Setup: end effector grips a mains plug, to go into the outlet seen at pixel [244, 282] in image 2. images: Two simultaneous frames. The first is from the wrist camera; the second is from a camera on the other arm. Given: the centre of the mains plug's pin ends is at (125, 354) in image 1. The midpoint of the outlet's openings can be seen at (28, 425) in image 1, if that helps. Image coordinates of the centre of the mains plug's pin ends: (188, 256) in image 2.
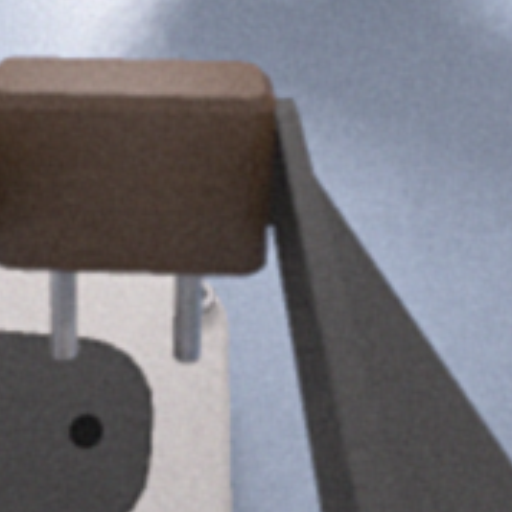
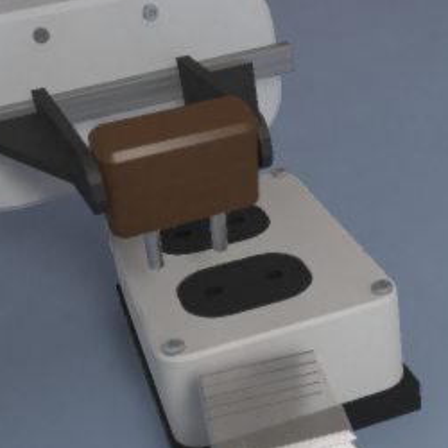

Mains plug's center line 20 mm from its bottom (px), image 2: (182, 204)
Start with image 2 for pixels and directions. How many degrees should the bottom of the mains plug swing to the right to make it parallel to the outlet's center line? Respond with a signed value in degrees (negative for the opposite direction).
4.2
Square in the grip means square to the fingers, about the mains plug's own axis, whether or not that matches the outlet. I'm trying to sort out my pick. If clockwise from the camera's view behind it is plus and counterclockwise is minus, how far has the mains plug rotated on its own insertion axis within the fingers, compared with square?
2.6°
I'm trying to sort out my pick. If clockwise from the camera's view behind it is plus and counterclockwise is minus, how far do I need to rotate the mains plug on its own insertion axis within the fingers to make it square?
-2.6°
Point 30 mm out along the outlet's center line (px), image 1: (16, 316)
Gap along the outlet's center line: 15.6 mm
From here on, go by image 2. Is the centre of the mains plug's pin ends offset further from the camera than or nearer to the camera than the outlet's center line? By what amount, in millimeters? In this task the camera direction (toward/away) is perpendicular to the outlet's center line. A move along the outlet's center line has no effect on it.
6.7 mm nearer
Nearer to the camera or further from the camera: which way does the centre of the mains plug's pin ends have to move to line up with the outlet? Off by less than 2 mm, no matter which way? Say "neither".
Further
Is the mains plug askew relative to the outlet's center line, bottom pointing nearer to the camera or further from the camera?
Further
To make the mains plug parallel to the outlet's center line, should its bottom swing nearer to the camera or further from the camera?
Nearer
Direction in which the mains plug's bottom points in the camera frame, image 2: [-0.04, 0.67, 0.74]
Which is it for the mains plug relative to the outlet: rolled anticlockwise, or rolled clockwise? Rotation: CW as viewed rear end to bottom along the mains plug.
Anticlockwise
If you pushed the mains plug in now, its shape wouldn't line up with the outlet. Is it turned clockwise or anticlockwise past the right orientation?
It's turned anticlockwise past it.
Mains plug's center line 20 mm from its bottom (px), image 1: (126, 242)
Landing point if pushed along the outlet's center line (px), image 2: (198, 302)
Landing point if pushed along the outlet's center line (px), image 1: (124, 408)
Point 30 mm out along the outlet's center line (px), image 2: (228, 193)
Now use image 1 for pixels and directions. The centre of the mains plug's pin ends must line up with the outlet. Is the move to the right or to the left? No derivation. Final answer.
Left
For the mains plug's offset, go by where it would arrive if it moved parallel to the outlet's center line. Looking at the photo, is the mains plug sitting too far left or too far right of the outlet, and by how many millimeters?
Too far right, 15.9 mm
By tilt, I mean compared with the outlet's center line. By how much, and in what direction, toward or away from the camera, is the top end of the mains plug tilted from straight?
18.4° away from the camera
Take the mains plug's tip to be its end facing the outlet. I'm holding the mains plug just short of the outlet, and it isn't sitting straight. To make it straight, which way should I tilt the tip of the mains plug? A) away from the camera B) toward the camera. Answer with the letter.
A
